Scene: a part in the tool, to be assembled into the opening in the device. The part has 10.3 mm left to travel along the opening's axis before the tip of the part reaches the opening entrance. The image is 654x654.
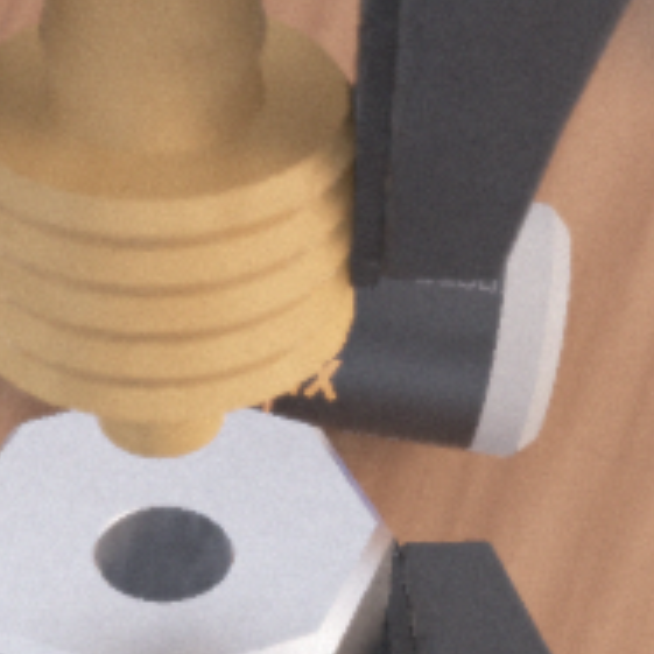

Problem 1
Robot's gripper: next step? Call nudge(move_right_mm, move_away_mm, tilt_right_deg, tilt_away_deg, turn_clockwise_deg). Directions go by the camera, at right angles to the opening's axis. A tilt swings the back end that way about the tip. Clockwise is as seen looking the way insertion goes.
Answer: nudge(0.0, -0.1, 0, 0, 0)

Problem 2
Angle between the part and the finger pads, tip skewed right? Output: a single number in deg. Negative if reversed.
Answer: 0
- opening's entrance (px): (163, 551)
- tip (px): (160, 418)
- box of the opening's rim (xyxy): [95, 505, 232, 600]
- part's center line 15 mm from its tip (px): (156, 194)
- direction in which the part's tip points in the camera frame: [0.03, 0.77, 0.64]
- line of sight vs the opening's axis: 46 deg
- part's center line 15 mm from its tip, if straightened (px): (155, 194)
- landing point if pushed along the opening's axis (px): (163, 551)
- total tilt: 0 deg
